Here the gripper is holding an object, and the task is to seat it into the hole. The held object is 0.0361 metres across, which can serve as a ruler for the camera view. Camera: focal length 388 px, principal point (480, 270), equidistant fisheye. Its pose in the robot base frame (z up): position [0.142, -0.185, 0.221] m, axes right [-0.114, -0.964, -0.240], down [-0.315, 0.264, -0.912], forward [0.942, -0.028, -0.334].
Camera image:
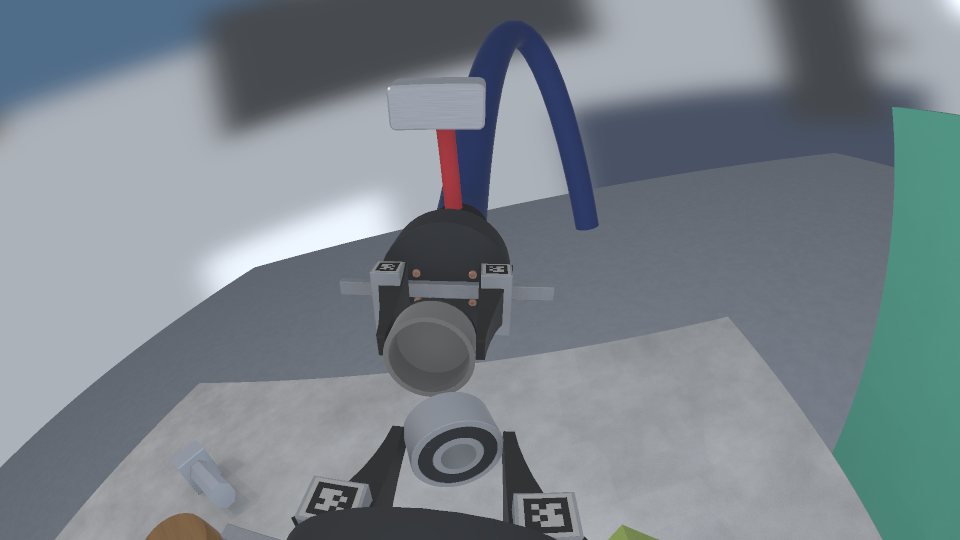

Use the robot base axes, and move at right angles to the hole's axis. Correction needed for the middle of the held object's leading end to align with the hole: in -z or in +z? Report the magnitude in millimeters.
+z, 17 mm
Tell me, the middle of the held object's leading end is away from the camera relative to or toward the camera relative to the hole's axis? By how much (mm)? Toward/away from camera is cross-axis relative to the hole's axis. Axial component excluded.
Away, 12 mm
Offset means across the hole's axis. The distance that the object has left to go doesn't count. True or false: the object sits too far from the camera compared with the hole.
True
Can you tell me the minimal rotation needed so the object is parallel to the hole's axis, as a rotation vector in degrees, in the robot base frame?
[0, 7, -18]
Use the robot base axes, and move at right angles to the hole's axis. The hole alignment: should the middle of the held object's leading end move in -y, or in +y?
+y
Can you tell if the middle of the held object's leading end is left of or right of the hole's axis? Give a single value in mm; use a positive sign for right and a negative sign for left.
14
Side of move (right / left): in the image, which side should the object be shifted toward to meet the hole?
Left
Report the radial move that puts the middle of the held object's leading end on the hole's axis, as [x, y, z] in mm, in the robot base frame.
[1.6, 6.7, 16.7]
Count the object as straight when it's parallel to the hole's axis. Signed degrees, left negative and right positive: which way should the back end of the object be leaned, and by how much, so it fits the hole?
-19.4°
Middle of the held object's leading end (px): (447, 427)
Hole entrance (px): (428, 359)
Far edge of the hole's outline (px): (422, 391)
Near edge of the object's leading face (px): (454, 391)
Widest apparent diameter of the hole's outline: 82 px
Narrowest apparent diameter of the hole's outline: 68 px
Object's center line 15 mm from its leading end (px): (457, 452)
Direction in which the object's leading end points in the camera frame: [-0.31, -0.32, 0.89]
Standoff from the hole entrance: 29 mm
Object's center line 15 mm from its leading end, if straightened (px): (443, 452)
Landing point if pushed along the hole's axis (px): (453, 386)
